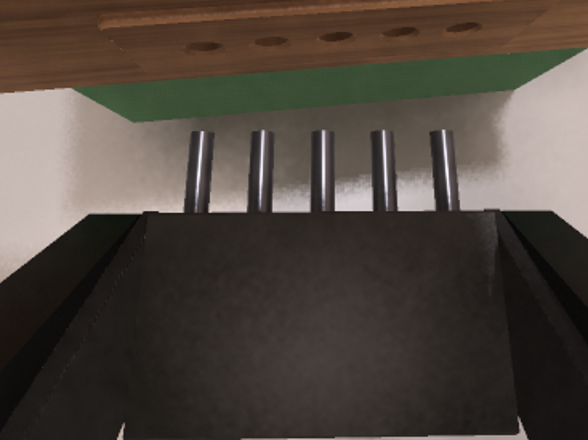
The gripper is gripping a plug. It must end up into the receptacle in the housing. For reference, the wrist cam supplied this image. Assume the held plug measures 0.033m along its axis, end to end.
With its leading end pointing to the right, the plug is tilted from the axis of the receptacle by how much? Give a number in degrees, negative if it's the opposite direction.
5

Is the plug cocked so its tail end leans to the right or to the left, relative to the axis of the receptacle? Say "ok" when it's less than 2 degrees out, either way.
Left

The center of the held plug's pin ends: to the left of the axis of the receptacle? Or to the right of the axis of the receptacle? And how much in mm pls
Left, 2.9 mm

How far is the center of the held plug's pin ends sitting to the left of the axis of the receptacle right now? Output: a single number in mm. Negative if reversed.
2.9

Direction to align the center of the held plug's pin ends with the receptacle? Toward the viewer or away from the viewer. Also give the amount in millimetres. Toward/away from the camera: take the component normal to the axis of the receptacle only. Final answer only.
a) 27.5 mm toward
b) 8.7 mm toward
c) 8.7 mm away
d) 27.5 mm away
b

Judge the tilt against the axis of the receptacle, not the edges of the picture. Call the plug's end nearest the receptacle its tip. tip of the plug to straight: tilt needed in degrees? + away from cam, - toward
-3°

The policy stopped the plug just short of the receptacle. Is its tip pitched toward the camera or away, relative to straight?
Its tip is pitched away from the camera.

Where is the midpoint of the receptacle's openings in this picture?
[336, 39]

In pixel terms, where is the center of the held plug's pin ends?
[322, 132]

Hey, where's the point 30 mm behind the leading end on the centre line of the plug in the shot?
[322, 395]

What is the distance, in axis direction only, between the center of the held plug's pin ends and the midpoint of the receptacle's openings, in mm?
10.0 mm

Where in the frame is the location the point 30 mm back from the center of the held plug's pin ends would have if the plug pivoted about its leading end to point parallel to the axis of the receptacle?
[346, 389]

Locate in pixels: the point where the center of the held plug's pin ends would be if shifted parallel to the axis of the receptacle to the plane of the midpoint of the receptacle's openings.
[315, 61]
